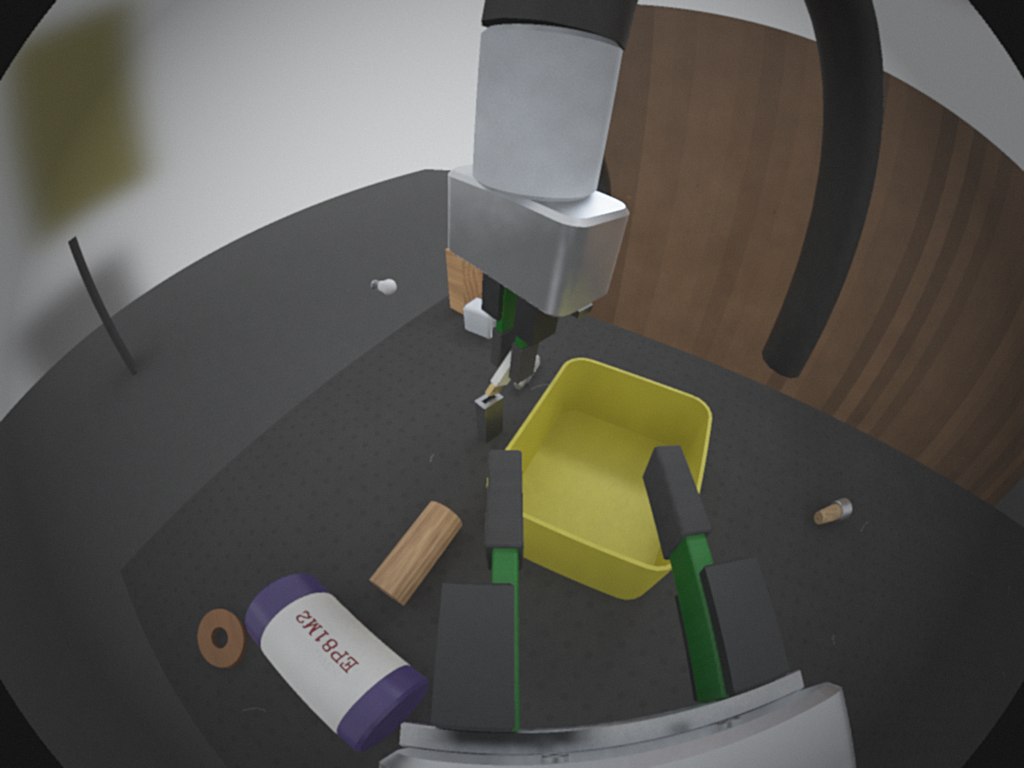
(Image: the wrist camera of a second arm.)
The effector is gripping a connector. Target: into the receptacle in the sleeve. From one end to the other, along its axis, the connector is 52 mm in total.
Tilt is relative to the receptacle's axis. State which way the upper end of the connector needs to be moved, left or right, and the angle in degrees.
Left, 29 degrees

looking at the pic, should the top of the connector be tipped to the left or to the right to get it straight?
left

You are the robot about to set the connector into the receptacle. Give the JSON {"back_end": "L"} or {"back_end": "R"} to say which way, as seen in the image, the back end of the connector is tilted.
{"back_end": "R"}

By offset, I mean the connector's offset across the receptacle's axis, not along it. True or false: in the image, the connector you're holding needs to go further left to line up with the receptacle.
True

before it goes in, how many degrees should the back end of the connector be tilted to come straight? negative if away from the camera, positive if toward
+4°

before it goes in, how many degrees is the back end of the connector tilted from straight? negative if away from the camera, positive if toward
-4°

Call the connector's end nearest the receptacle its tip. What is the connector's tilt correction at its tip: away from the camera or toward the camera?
The tip needs 4° away from the camera.
